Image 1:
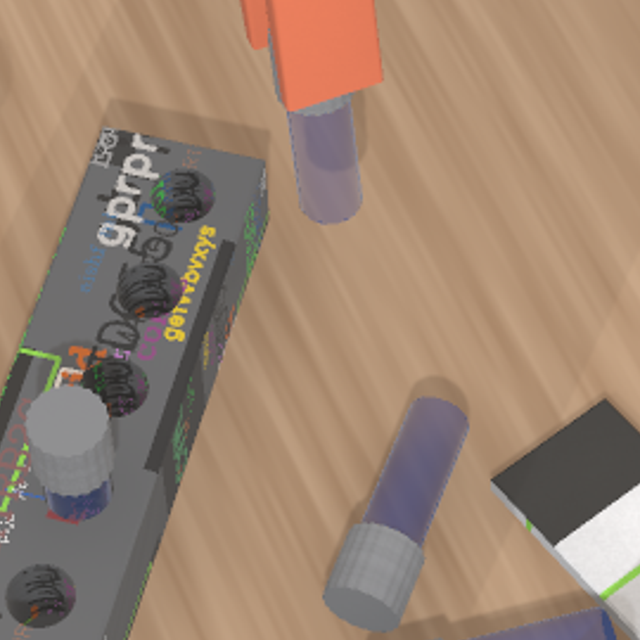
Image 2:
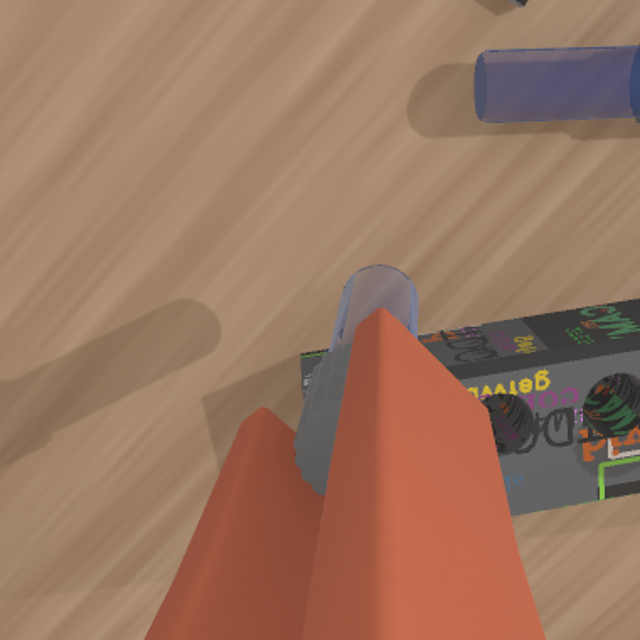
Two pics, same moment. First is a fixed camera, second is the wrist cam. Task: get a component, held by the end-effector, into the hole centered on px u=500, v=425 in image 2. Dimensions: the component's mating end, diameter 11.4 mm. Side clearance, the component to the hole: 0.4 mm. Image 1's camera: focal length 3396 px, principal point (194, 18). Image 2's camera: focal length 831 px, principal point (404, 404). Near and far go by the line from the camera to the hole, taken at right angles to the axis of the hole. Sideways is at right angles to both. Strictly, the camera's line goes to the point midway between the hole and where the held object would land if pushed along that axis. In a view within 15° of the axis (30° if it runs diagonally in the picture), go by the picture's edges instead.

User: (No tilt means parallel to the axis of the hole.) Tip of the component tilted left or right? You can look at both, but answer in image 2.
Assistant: Right

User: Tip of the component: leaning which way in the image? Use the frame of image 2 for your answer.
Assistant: Right

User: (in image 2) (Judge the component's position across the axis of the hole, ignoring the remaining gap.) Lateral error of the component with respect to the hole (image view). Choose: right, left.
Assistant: Left

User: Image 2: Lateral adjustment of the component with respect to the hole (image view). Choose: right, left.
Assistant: Right

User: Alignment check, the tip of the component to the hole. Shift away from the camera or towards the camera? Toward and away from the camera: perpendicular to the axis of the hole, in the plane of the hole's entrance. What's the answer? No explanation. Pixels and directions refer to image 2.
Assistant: away
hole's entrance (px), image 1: (149, 290)
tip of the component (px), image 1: (331, 204)
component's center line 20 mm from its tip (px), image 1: (320, 123)
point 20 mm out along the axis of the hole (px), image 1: (141, 228)
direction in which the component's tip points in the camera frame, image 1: [0.12, 0.75, 0.66]
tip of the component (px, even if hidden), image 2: (380, 298)
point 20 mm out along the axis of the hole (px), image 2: (531, 476)
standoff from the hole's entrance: 11.5 mm
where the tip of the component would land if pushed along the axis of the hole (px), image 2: (372, 280)
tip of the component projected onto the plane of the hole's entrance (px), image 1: (332, 239)
